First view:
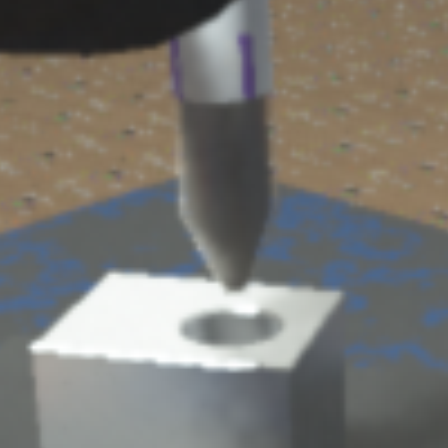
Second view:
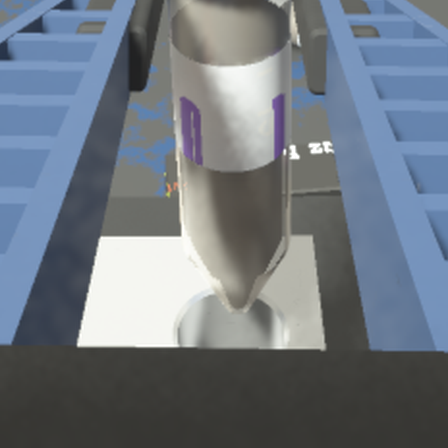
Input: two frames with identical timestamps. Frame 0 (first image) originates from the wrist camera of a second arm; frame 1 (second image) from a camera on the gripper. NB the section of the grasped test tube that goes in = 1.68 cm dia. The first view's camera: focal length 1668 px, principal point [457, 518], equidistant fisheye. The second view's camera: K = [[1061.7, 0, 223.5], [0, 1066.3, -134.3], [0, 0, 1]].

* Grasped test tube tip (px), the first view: [236, 292]
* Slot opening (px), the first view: [230, 326]
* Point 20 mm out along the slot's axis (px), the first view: [227, 217]
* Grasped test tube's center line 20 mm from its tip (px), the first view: [228, 182]
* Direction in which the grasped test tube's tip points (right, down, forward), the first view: [0.01, 0.87, 0.49]
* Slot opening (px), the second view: [230, 331]
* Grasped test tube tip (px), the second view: [238, 303]
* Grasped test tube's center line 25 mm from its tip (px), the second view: [234, 187]
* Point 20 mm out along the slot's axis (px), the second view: [232, 242]
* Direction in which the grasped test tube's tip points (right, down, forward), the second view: [0.03, 0.88, 0.47]
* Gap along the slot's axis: 6 mm
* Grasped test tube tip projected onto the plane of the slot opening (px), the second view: [237, 330]
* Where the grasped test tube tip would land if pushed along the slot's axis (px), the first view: [237, 326]

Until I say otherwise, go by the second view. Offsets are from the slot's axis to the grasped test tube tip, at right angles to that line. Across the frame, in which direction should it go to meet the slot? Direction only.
left

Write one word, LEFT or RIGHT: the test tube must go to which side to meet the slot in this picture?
LEFT

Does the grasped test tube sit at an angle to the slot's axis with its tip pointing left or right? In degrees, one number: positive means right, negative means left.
+2

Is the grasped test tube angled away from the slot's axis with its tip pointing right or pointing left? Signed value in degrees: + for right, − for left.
+2
